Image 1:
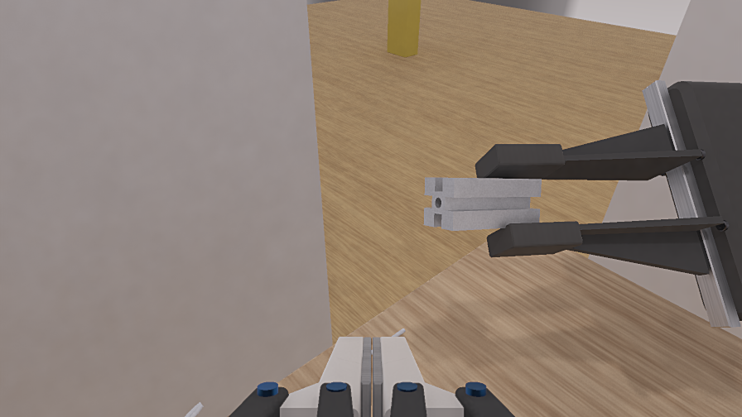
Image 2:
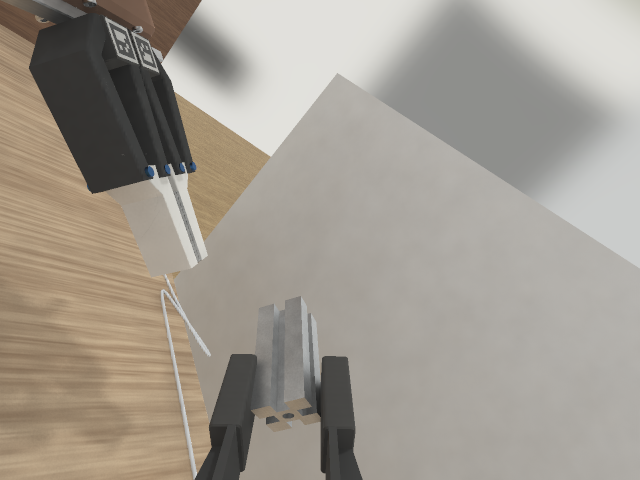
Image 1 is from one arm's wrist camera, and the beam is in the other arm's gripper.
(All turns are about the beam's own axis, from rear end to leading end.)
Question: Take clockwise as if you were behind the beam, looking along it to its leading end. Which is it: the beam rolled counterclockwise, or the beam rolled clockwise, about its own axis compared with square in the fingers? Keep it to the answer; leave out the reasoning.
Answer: counterclockwise
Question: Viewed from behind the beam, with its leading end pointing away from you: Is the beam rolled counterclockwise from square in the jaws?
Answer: yes
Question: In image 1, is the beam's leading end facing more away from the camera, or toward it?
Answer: toward
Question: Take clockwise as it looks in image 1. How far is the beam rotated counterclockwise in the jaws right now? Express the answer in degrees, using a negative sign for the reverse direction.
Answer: -21
